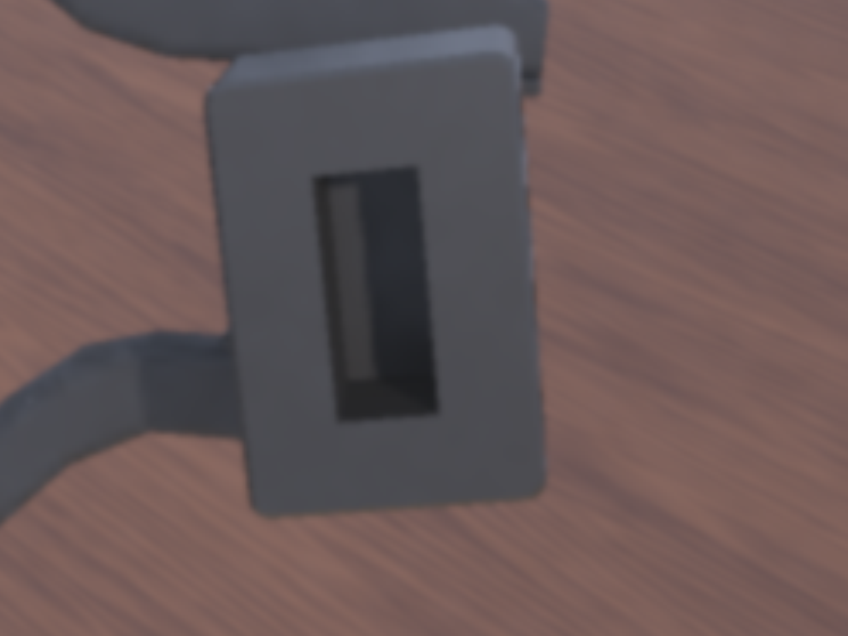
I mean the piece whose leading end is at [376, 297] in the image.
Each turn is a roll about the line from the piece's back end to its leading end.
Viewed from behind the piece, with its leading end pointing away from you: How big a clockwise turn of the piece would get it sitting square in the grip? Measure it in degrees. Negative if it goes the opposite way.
-9.8
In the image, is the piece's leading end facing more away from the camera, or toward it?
toward
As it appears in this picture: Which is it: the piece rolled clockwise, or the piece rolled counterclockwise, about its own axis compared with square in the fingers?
counterclockwise
